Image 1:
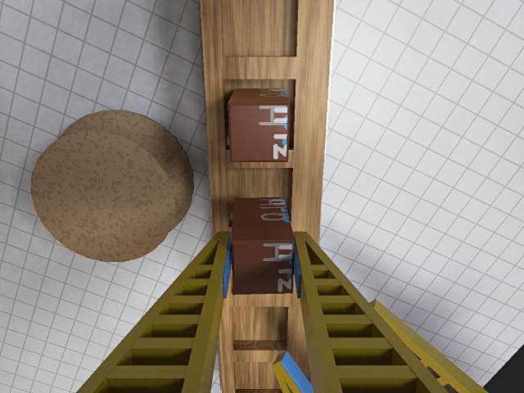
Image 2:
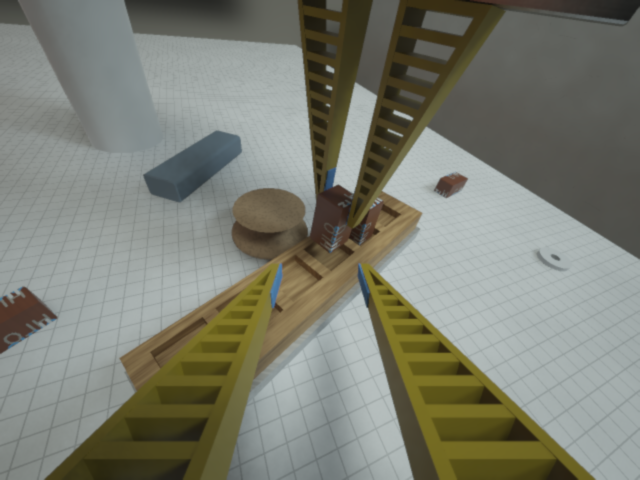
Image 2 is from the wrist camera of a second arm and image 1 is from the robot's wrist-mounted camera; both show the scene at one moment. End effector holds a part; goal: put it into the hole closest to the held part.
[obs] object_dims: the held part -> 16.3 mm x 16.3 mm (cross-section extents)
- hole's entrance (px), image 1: (259,198)
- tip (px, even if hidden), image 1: (258,219)
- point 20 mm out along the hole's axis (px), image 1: (259,223)
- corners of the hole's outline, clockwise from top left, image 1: (226,167), (293,167), (291,227), (228,227)
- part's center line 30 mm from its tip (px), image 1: (262,265)
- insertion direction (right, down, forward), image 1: [0.00, -0.39, 0.92]
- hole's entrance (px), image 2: (329,250)
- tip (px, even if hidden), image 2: (328,240)
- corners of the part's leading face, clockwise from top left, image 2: (310,238), (327,228), (345,241), (329,253)
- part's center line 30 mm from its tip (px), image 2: (339,198)
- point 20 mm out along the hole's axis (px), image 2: (334,227)
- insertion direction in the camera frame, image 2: [-0.11, 0.71, 0.69]
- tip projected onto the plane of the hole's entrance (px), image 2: (326,252)
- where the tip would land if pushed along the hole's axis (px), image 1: (259,205)
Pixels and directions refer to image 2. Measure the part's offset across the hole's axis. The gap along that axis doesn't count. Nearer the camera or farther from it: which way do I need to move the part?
Farther from it.
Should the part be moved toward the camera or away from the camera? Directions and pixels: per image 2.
away from the camera
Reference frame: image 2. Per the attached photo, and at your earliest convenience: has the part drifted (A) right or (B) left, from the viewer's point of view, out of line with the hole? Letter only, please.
B
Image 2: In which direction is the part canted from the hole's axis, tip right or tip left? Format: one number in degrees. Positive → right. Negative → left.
-3
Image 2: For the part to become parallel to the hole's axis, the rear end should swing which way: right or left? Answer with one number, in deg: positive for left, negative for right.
3
